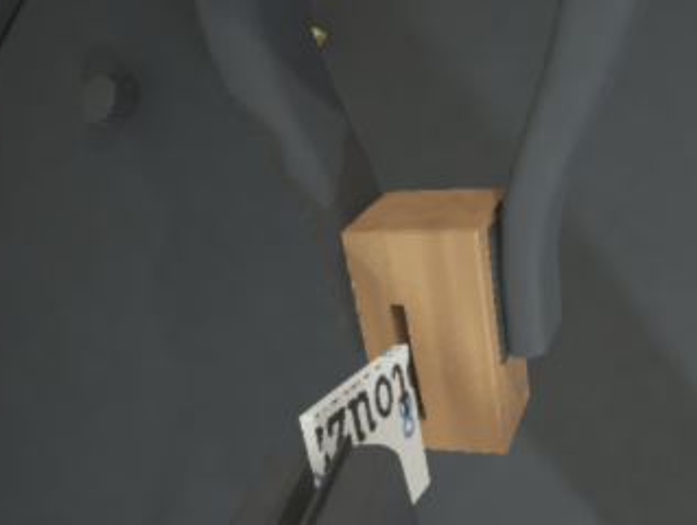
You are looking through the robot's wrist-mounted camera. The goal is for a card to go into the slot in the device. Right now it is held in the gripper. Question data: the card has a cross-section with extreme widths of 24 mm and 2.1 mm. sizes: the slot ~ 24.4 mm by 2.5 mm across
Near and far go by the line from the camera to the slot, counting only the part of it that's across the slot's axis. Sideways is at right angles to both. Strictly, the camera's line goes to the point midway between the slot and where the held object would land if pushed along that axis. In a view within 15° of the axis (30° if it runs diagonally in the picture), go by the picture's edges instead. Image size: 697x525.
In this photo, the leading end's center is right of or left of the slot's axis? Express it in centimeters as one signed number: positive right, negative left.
0.50

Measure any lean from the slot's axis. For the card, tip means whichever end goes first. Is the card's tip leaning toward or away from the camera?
It's leaning away from the camera.

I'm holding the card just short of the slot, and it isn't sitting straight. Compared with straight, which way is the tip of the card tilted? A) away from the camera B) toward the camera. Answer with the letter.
A

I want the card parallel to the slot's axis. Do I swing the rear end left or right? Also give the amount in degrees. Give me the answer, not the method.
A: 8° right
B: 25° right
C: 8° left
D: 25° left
A

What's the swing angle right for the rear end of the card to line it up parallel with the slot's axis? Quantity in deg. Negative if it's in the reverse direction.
8

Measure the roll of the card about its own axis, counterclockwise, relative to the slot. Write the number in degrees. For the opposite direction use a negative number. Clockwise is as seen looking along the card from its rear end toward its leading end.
4

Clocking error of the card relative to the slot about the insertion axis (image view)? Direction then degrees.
CCW 4 deg
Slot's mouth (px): [408, 367]
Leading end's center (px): [412, 415]
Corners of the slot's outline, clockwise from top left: [389, 306], [402, 306], [425, 422], [413, 422]
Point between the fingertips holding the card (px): [349, 485]
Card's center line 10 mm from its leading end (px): [389, 438]
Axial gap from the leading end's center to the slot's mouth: 1.23 cm
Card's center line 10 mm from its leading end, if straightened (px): [390, 454]
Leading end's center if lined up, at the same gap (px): [382, 407]
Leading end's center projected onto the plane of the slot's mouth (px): [436, 374]
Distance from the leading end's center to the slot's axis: 0.54 cm
